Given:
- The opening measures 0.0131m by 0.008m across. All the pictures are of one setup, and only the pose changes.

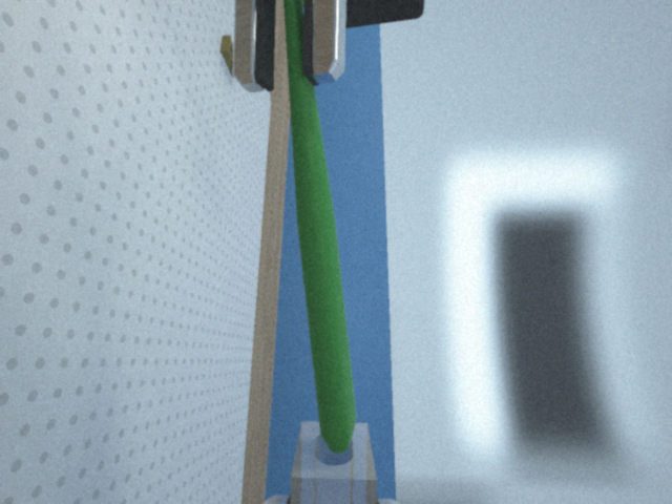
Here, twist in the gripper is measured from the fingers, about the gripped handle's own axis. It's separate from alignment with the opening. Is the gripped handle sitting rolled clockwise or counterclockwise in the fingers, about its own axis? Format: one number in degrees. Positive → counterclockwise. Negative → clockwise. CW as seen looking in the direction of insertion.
0

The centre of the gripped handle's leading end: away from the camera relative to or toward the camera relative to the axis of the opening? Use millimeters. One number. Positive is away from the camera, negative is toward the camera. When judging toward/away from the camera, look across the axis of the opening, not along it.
-1

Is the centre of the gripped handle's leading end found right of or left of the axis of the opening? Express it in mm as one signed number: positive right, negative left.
1

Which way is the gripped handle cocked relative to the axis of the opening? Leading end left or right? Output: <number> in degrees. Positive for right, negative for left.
7
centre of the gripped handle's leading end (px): x=341, y=443
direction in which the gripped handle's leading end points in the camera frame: [0.11, 0.99, 0.01]

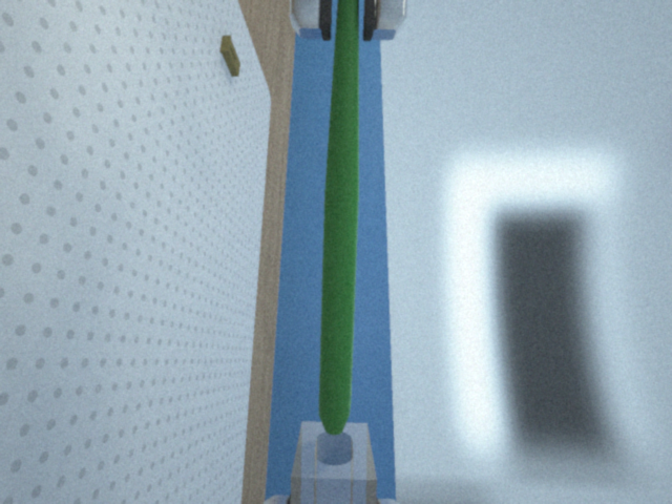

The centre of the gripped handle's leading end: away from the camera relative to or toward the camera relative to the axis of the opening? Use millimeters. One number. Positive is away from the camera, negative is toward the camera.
-3

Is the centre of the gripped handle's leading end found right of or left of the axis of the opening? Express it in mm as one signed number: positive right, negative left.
0

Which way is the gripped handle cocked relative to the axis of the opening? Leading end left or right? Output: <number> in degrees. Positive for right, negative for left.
-1
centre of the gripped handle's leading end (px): x=334, y=424
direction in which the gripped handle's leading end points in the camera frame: [-0.03, 0.99, 0.11]

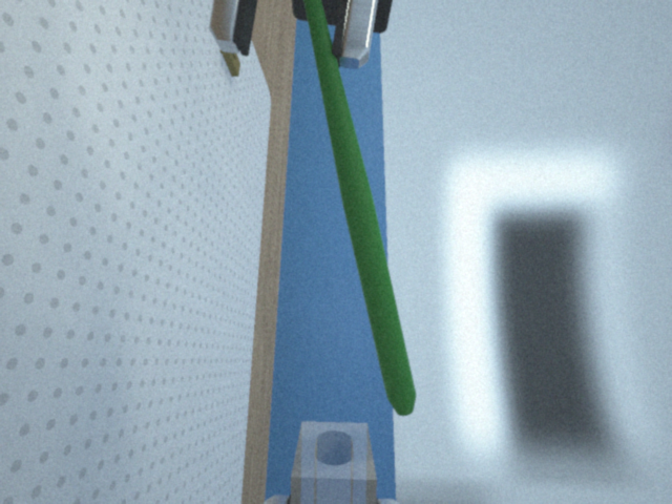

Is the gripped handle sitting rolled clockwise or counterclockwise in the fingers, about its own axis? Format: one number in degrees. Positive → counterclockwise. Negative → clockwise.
1

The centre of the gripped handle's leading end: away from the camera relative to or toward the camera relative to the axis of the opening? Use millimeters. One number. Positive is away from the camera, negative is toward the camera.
5

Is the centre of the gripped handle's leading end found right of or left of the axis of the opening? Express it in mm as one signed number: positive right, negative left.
15

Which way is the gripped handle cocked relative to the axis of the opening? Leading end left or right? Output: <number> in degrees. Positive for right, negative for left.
13
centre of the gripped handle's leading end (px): x=403, y=407
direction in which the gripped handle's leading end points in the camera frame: [0.23, 0.97, 0.09]

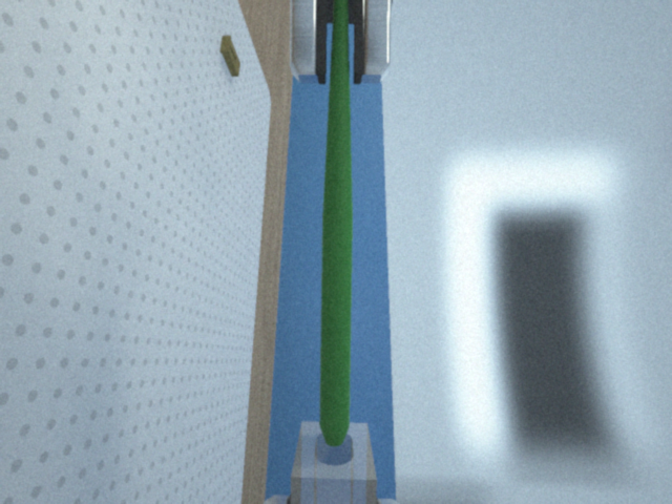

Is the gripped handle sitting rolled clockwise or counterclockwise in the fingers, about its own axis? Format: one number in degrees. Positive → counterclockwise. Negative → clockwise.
0

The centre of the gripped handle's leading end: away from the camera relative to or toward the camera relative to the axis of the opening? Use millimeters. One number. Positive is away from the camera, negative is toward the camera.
0

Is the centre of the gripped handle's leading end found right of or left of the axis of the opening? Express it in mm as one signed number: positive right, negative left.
0

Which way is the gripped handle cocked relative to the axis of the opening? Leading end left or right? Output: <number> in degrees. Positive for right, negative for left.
0
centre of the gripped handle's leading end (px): x=334, y=437
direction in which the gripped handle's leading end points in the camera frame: [-0.01, 1.00, 0.02]
